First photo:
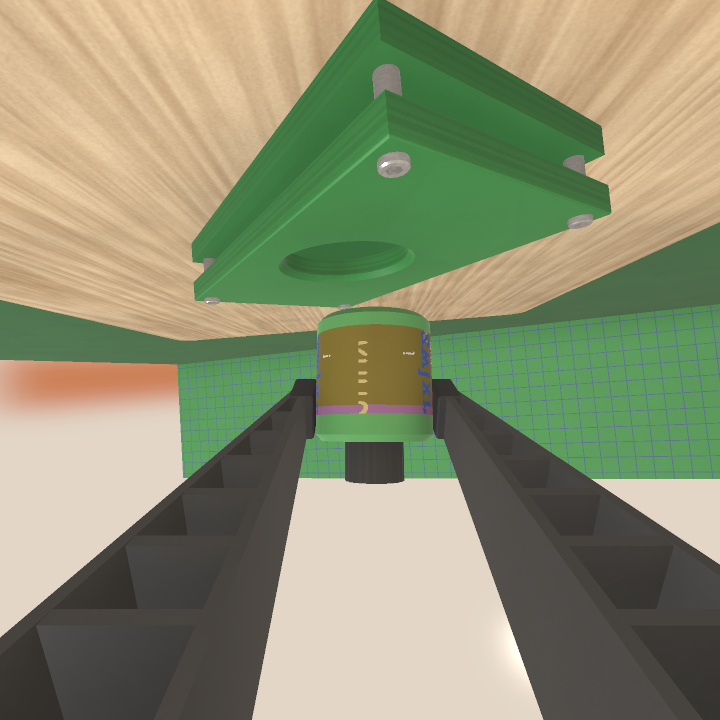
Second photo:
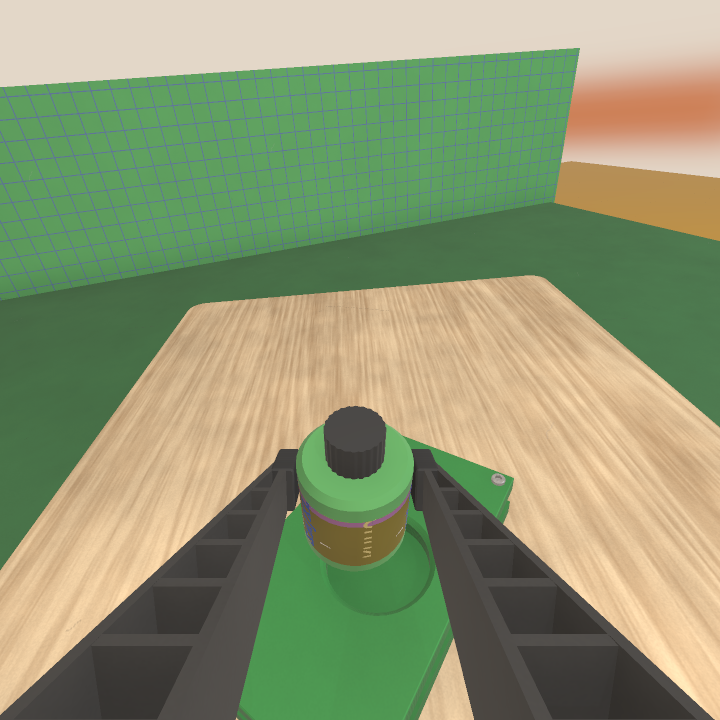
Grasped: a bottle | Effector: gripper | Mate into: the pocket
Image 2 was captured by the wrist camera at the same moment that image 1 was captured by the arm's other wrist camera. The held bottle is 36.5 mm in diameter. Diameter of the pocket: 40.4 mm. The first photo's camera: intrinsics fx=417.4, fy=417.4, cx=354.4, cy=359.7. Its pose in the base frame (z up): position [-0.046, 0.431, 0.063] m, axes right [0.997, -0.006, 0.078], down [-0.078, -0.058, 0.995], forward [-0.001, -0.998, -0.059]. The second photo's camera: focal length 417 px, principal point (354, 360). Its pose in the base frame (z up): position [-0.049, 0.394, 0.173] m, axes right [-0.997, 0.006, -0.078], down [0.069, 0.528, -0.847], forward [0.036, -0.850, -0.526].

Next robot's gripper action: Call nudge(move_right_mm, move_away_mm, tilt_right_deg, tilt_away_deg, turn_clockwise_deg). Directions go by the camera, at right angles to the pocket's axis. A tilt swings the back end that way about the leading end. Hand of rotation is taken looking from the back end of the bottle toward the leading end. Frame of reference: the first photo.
nudge(-7.1, -0.9, 4, 6, 0)
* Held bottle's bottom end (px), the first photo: (373, 320)
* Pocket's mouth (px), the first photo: (347, 264)
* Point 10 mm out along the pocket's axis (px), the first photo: (349, 294)
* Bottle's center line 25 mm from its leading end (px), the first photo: (373, 397)
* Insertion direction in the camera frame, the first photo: [-0.08, -1.00, 0.06]
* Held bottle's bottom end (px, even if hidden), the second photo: (354, 523)
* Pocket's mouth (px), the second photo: (377, 555)
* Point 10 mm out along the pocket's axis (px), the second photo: (375, 539)
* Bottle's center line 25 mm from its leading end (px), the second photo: (354, 481)
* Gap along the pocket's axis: 19.0 mm
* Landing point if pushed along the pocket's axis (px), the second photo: (358, 554)
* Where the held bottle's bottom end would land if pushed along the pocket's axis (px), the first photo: (368, 263)

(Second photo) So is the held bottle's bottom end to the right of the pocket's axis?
No

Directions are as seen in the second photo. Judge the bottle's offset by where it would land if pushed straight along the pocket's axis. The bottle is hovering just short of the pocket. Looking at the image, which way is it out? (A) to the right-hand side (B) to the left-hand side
B
